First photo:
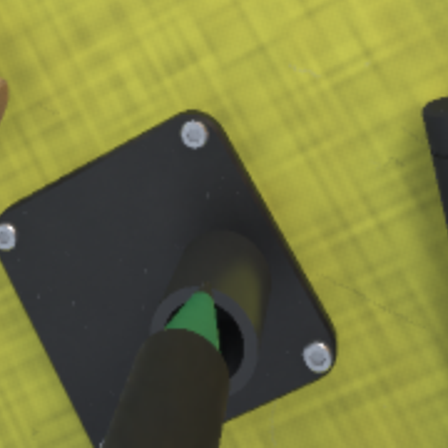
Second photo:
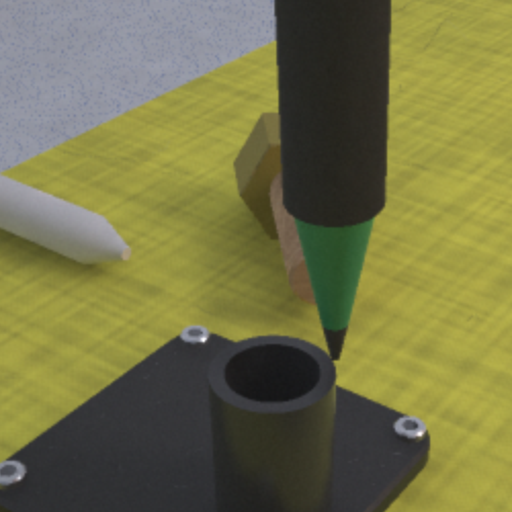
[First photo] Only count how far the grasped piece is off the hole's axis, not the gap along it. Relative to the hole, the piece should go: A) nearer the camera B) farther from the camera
B
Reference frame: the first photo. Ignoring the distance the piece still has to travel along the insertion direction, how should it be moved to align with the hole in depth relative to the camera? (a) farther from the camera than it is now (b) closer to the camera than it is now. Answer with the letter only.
a
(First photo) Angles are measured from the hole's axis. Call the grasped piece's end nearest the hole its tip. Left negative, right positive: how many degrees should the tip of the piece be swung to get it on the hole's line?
2°
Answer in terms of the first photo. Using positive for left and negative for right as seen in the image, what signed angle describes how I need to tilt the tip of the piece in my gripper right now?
-2°
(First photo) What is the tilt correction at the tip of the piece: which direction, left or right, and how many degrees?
Right, 2°
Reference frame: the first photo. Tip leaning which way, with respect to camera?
Toward the camera.
